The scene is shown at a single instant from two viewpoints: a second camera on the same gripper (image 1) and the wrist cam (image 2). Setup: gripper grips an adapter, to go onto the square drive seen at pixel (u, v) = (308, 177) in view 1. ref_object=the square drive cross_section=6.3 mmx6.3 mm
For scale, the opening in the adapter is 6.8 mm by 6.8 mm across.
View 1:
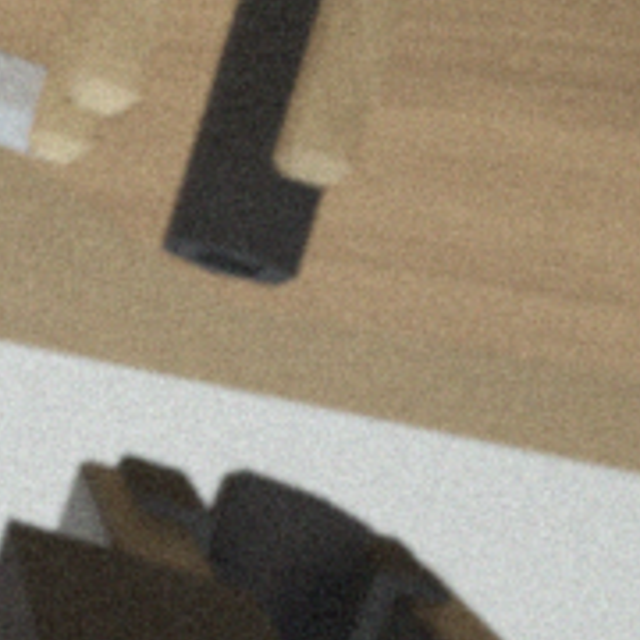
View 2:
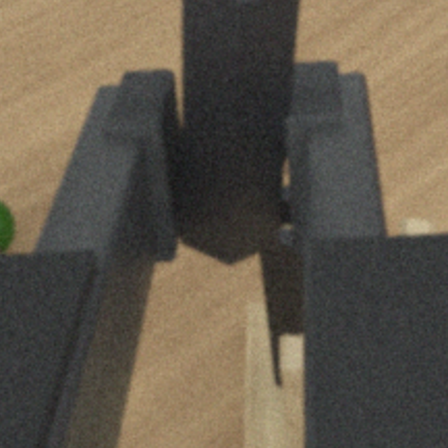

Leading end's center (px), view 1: (298, 497)
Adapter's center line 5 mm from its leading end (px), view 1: (276, 545)
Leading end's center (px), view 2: (229, 223)
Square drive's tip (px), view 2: (299, 346)
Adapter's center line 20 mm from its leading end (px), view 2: (234, 122)
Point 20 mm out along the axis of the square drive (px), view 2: (292, 265)
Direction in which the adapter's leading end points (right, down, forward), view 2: [-0.07, 0.77, 0.64]
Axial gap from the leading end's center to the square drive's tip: 29 mm
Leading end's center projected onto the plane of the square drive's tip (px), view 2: (246, 345)
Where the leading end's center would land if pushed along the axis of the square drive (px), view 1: (389, 206)

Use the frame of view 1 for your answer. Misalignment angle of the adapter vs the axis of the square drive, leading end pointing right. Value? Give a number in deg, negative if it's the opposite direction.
+7

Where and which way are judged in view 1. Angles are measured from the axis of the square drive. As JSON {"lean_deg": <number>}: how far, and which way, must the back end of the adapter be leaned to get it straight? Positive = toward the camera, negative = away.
{"lean_deg": -2}

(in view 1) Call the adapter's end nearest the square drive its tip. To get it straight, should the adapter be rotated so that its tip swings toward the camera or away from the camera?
Toward the camera

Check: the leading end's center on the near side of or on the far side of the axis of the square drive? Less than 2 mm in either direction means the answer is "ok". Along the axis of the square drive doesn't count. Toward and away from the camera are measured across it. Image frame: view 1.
Far side

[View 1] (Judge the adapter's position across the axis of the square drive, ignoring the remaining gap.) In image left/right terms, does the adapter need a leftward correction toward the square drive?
Yes

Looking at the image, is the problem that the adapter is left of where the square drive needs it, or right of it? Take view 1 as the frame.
It's right of it.
